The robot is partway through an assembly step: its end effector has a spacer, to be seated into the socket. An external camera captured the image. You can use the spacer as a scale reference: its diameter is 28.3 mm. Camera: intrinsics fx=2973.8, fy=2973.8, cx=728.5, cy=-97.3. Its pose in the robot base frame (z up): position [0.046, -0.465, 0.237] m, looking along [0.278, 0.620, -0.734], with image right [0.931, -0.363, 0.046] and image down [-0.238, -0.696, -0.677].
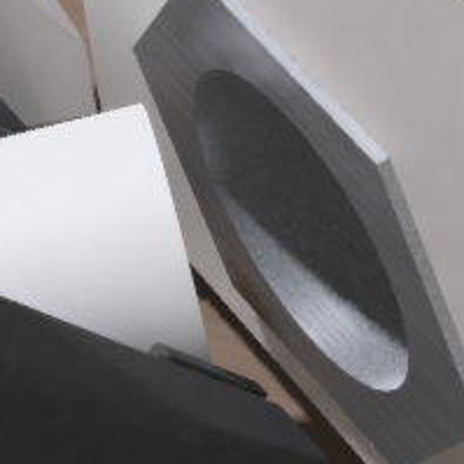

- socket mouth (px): [298, 230]
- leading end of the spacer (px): [181, 267]
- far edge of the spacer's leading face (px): [178, 282]
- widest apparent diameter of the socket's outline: 369 px
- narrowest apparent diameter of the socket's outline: 113 px
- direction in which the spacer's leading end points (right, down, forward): [0.94, -0.23, 0.24]
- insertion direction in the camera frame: [0.76, -0.45, 0.47]
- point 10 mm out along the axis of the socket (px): [195, 293]
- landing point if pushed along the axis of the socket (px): [257, 222]
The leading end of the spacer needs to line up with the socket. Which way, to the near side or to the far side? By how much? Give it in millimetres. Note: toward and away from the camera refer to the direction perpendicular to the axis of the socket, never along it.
8.4 mm to the near side
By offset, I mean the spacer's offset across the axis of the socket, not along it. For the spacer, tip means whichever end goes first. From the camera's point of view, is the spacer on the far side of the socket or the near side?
The far side
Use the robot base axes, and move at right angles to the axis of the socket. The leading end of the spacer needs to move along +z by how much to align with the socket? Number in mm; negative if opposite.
5.7
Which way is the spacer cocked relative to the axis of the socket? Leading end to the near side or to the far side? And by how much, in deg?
13° to the near side
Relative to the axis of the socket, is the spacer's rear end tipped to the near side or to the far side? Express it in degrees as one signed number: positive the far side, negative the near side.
13
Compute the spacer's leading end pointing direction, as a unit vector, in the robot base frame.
[1.00, -0.03, 0.02]
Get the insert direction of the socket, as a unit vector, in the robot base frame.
[0.94, 0.33, 0.00]
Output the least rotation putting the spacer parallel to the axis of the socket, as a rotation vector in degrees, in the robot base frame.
[0, 1, 21]
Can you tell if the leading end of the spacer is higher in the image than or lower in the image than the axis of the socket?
higher
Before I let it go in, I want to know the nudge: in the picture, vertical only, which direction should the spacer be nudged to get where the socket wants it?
Down
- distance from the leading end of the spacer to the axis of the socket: 8.7 mm
